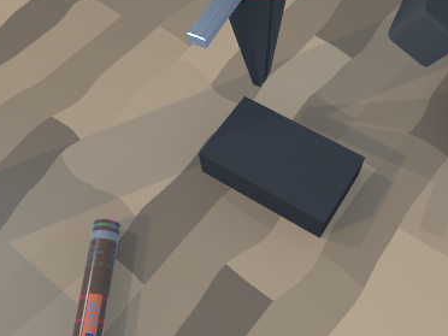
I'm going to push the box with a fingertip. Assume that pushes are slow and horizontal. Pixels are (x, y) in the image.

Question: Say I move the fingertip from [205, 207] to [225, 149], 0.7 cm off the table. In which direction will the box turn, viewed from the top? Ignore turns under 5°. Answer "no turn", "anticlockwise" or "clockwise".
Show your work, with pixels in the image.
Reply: In the image, it goes mostly up.
The center of mass is at [280, 164].
The push's line passes left of the center of mass.
Pushing up, left of the center of mass, turns it clockwise.
Answer: clockwise
